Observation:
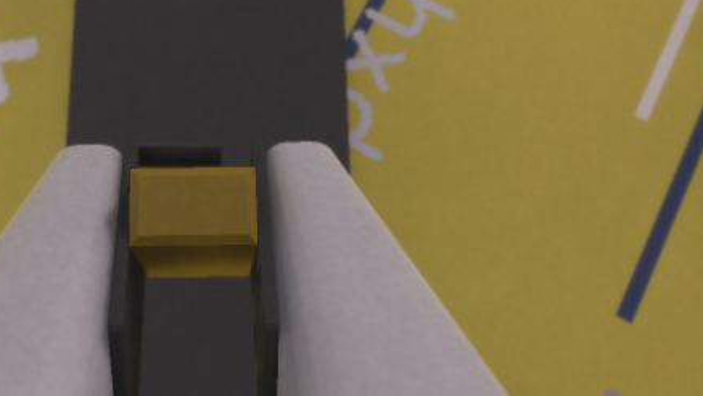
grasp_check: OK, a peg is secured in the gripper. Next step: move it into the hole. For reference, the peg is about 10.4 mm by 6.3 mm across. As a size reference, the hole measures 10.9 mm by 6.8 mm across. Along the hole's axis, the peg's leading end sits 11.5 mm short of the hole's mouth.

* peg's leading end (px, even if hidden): (198, 246)
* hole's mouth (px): (175, 173)
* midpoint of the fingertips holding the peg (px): (196, 210)
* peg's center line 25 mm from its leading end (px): (193, 211)
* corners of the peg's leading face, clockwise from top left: (156, 223), (239, 222), (241, 269), (156, 270)
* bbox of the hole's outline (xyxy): [129, 144, 221, 202]
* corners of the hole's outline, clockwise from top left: (131, 144), (221, 146), (221, 202), (129, 201)
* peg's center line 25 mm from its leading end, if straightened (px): (193, 211)
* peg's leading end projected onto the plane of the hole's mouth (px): (200, 258)
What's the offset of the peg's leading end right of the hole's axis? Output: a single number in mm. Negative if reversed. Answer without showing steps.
3
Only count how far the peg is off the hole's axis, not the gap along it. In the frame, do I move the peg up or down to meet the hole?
up
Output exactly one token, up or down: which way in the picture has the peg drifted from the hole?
down
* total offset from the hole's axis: 10 mm
